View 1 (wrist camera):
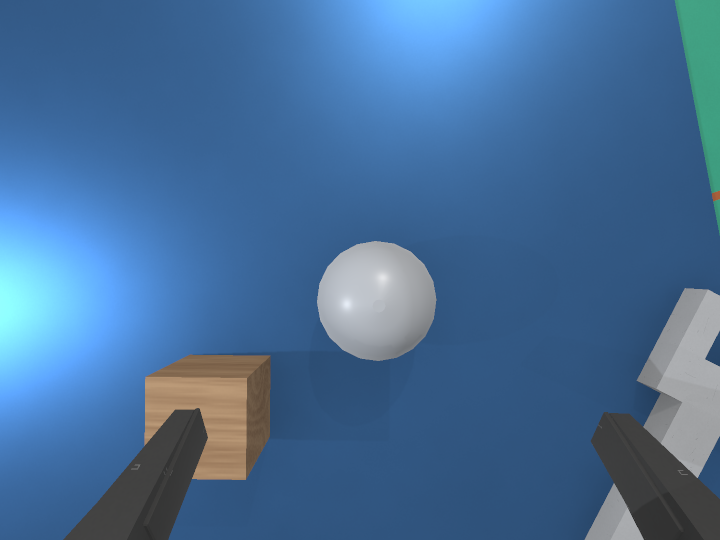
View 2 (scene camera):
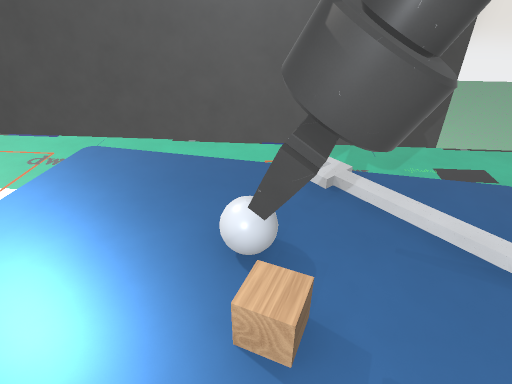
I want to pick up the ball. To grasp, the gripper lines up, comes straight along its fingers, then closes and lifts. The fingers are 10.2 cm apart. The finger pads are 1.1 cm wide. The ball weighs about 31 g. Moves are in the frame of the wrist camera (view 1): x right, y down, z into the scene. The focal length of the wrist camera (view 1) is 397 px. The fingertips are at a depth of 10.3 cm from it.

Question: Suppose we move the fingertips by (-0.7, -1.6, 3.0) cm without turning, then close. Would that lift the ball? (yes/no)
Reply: no
